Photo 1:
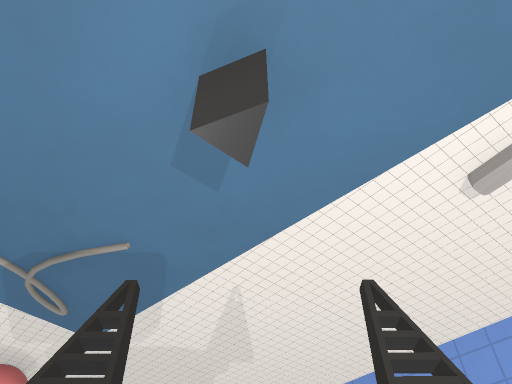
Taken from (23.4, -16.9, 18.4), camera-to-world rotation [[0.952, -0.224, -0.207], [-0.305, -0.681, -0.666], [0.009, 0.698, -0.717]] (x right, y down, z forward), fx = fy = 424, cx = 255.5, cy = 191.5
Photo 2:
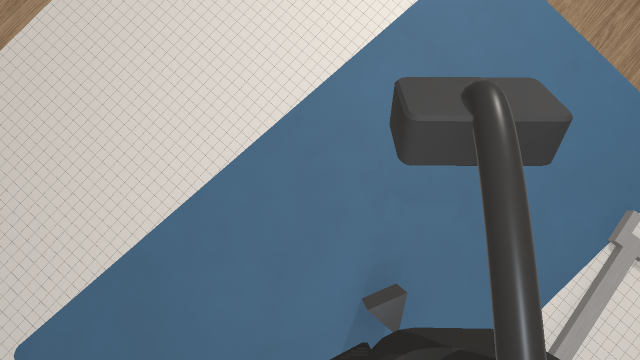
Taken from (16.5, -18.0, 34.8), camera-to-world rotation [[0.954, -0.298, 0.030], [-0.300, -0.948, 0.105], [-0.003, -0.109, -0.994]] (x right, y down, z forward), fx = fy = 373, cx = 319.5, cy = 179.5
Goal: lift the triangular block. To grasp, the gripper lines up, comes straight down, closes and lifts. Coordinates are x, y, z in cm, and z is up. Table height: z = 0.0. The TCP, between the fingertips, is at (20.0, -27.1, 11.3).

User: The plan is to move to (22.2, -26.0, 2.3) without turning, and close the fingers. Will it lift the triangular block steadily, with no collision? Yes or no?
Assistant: No
